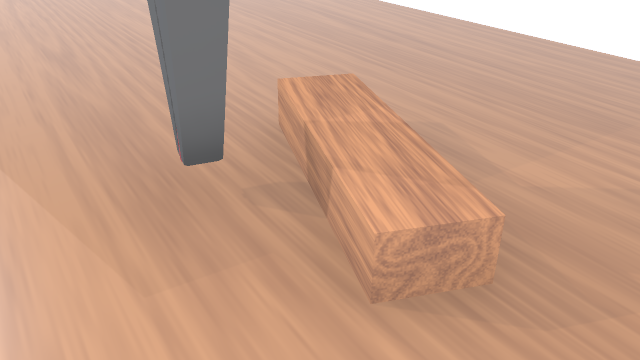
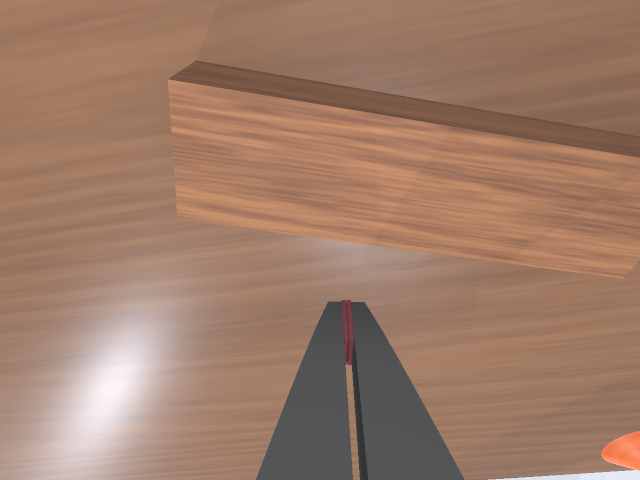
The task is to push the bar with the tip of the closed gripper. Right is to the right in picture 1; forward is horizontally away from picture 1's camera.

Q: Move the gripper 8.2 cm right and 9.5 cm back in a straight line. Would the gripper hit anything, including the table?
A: Yes.
